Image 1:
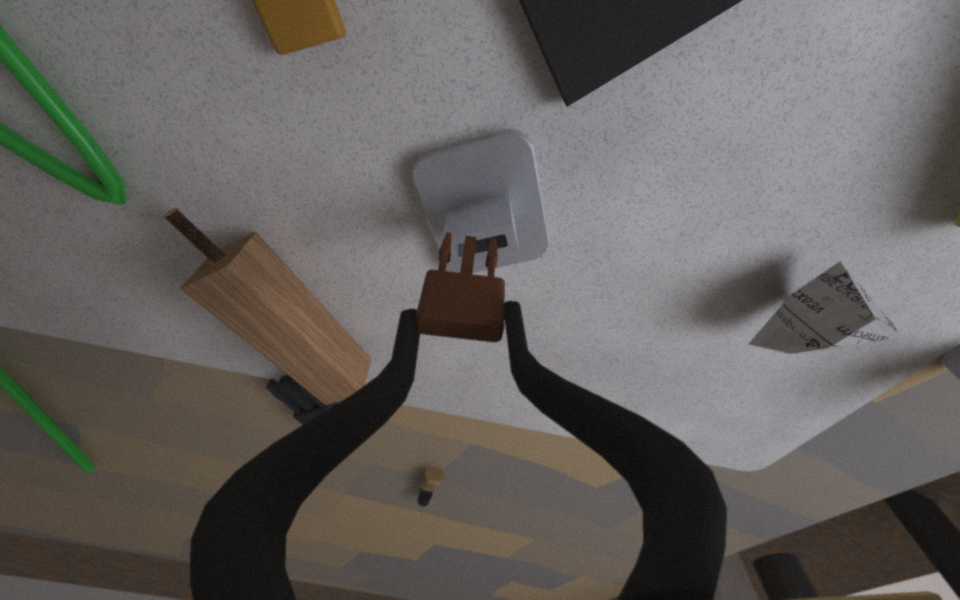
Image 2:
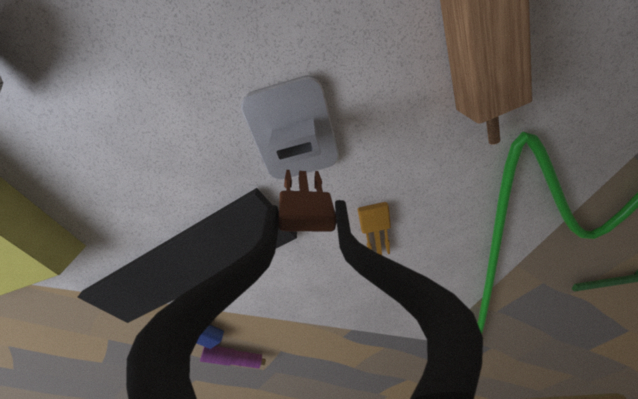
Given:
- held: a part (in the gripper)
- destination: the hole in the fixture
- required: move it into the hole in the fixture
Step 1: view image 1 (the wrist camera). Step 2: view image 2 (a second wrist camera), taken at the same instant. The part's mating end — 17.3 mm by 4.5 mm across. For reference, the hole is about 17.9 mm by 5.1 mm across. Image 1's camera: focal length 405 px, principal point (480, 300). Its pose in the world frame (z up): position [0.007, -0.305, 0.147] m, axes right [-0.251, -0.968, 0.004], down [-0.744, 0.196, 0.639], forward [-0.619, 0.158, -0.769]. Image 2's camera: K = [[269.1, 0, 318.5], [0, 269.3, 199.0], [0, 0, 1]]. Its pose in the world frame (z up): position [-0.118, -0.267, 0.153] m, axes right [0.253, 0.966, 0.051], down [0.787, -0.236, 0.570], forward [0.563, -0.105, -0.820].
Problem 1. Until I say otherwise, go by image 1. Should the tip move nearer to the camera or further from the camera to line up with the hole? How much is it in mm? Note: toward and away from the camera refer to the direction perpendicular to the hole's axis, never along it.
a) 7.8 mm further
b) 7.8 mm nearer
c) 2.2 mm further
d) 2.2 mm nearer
a

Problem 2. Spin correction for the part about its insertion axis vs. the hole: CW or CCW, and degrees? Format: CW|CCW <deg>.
CCW 21

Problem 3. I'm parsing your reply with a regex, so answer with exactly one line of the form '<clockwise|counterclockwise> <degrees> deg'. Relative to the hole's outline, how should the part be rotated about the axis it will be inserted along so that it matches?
counterclockwise 21 deg

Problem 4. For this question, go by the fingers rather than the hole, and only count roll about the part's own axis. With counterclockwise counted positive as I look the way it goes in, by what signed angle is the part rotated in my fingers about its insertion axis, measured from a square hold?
-11°

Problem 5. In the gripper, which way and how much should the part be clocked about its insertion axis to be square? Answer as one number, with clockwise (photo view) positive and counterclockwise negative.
-11°

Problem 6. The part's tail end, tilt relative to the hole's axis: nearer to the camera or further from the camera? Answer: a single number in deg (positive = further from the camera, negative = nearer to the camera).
1

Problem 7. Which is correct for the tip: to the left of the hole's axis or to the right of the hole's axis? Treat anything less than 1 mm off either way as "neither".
left

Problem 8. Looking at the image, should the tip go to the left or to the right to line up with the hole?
right

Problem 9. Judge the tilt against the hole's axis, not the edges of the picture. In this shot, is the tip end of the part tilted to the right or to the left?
It's tilted to the right.

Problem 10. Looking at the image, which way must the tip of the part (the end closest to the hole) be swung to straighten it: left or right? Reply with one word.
left
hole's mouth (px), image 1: (481, 245)
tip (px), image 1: (470, 241)
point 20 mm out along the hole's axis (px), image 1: (481, 281)
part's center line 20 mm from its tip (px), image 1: (465, 281)
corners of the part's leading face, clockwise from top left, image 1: (445, 232), (496, 238), (494, 250), (445, 244)
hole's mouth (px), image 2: (294, 150)
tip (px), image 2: (302, 174)
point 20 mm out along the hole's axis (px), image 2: (293, 170)
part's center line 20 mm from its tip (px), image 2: (304, 196)
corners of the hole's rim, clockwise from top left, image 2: (275, 150), (310, 141), (313, 150), (279, 159)
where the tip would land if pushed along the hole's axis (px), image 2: (302, 164)
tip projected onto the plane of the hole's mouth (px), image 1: (470, 225)
